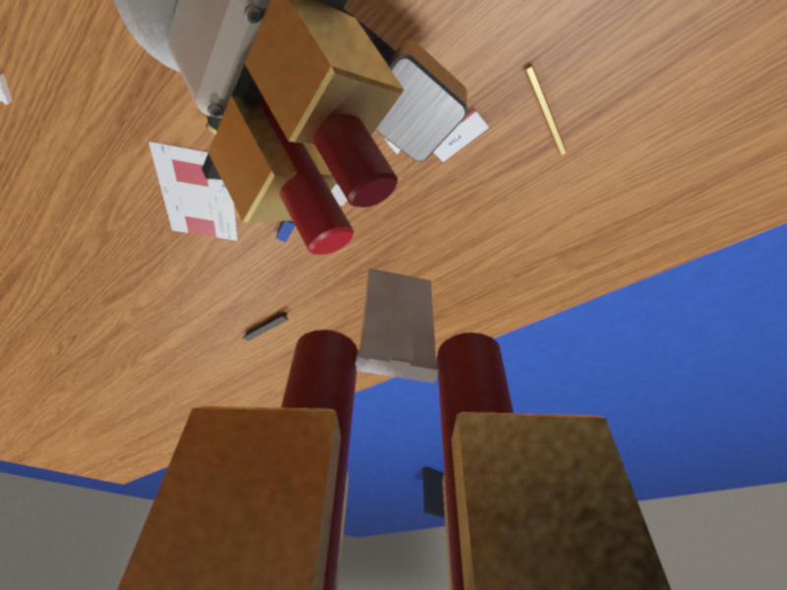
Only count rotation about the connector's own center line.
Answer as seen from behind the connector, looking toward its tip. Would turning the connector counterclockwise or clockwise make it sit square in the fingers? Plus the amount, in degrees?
Counterclockwise, 14 deg
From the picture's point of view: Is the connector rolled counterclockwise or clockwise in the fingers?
Clockwise
